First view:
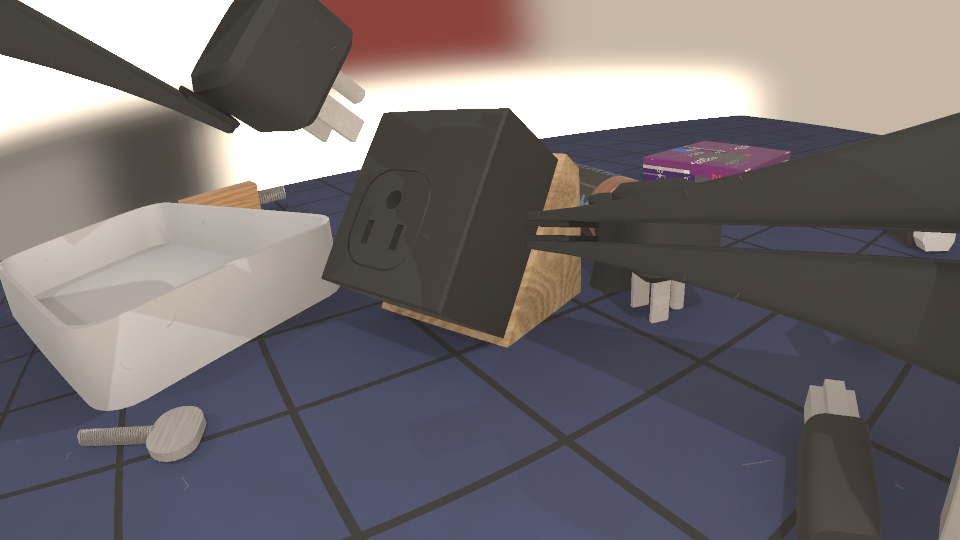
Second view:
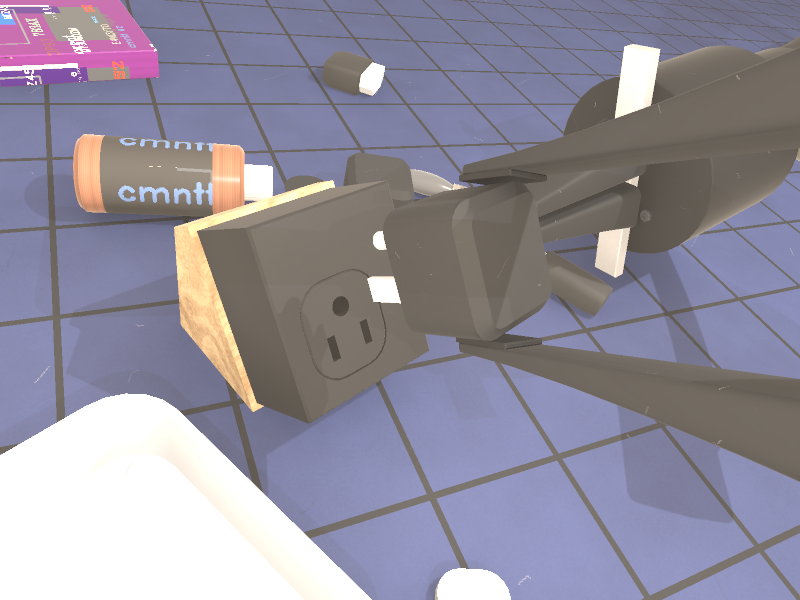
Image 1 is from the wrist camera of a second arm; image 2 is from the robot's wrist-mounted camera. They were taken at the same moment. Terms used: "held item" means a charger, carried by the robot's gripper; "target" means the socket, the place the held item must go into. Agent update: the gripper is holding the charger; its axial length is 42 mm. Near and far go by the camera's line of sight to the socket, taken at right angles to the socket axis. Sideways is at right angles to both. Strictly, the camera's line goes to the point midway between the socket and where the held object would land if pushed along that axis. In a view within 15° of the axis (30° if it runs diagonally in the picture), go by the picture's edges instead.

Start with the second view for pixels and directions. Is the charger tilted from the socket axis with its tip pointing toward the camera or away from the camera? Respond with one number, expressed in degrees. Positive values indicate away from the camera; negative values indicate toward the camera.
0
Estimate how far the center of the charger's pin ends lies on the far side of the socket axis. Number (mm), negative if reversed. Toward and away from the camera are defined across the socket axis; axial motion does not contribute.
-8.3
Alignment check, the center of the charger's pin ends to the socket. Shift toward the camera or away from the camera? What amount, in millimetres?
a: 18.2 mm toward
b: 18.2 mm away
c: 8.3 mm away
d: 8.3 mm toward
c
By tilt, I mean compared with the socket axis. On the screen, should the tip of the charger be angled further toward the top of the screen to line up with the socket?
Yes
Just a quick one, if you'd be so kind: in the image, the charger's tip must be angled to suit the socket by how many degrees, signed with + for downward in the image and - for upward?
-2°
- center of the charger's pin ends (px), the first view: (351, 115)
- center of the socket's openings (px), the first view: (387, 218)
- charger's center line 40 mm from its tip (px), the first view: (237, 33)
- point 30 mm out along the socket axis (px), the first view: (310, 176)
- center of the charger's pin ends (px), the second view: (384, 262)
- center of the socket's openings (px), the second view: (345, 324)
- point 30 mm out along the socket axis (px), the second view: (413, 334)
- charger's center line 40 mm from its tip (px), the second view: (506, 259)
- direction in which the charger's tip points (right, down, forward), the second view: [-0.67, -0.03, 0.75]
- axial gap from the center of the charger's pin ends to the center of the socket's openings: 25.5 mm
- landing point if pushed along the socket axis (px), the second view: (328, 261)
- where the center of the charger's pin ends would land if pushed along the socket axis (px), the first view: (410, 156)
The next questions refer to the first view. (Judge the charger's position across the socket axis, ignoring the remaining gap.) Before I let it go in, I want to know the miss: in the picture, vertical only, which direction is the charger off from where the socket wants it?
Up
